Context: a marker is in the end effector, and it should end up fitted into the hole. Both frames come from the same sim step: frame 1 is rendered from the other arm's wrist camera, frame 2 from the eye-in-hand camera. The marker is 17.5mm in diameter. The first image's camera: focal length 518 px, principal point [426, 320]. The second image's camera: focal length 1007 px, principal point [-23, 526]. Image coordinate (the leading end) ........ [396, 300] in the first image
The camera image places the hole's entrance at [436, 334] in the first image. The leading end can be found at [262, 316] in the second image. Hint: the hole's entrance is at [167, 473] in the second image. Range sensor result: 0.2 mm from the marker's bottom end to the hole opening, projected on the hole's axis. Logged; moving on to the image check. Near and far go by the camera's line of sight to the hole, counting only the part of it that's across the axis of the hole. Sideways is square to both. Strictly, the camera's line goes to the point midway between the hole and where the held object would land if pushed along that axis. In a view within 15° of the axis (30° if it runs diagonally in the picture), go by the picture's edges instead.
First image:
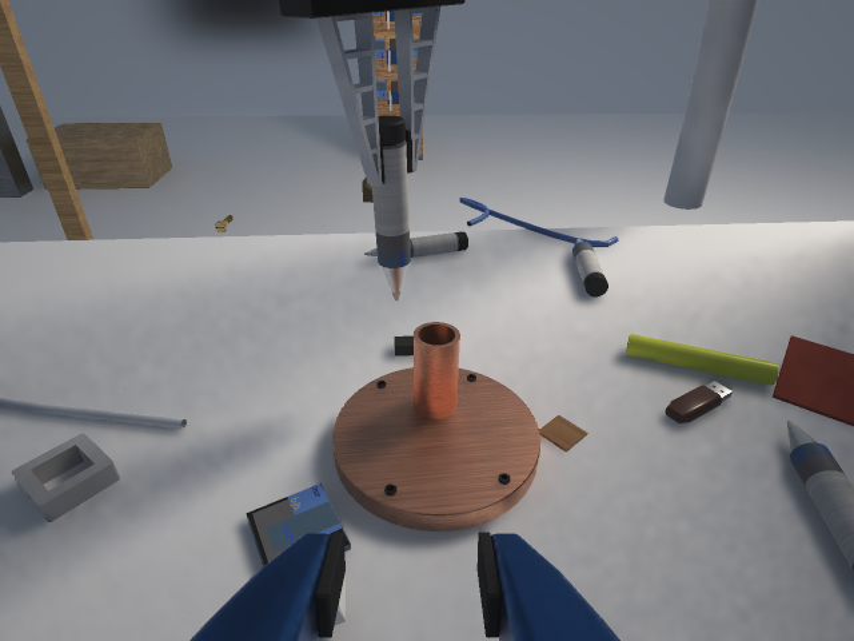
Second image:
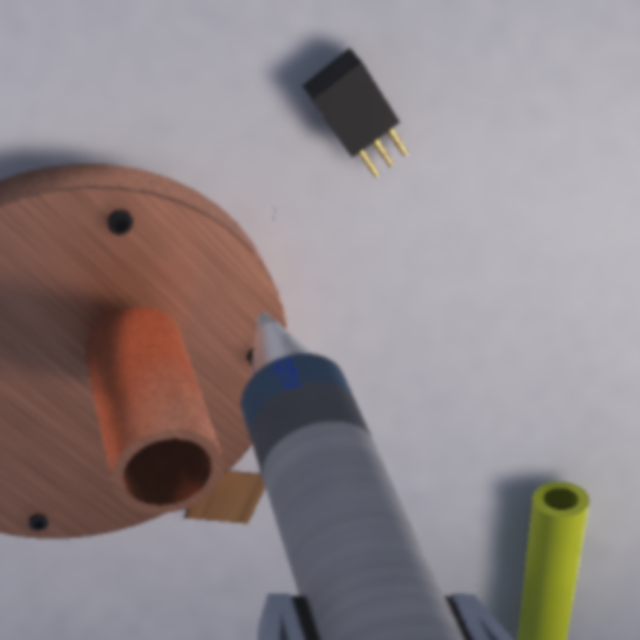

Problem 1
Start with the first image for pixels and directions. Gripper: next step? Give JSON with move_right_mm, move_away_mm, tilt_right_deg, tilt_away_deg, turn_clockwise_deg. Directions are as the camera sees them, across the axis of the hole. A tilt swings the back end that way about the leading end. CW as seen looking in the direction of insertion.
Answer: {"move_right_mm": 21.3, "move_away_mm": -34.3, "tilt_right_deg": 2, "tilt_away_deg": 2, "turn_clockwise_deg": 0}
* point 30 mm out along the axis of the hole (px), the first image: [438, 281]
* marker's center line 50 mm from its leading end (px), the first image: [391, 216]
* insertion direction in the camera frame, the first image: [-0.01, 0.85, 0.53]
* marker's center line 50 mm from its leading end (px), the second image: [330, 496]
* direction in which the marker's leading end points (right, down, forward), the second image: [0.00, -0.69, 0.72]
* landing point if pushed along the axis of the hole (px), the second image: [262, 315]
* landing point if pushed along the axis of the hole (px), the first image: [396, 300]
